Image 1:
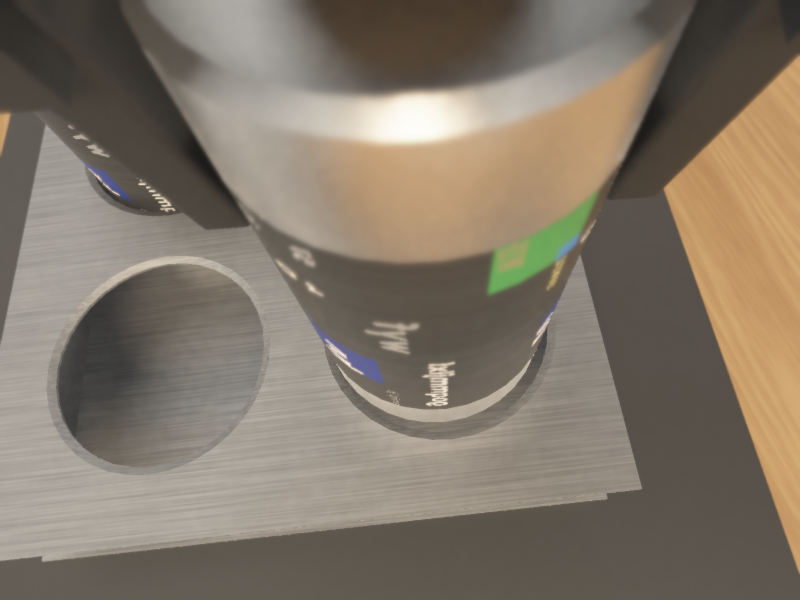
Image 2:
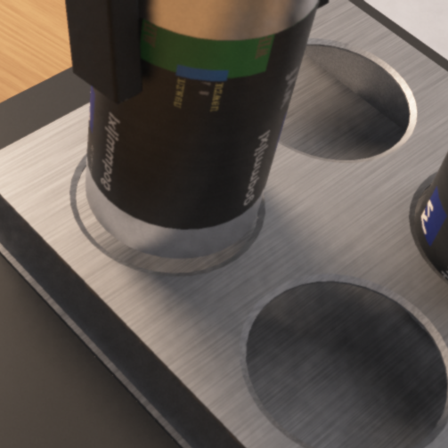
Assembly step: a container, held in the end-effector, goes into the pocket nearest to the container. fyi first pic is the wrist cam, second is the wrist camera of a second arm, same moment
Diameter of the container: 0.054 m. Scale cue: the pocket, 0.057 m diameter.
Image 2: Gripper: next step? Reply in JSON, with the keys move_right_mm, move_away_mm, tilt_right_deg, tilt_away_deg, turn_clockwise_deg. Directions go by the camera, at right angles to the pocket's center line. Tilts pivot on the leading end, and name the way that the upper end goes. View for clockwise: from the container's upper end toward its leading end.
{"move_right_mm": -1.0, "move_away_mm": -0.9, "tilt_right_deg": 0, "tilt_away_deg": 0, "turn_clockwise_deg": 0}
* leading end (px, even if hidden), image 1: [432, 319]
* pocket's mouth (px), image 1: [437, 321]
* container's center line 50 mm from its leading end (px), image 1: [425, 216]
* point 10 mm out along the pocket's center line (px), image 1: [436, 307]
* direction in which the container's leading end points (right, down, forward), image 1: [0.08, 0.40, 0.91]
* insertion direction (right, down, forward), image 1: [0.08, 0.40, 0.91]
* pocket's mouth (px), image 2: [168, 196]
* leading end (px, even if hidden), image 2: [172, 192]
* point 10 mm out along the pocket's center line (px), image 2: [171, 175]
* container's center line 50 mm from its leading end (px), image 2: [193, 71]
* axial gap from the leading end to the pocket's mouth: 1.4 mm
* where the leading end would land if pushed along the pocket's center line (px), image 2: [171, 195]
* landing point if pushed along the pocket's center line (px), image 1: [432, 321]
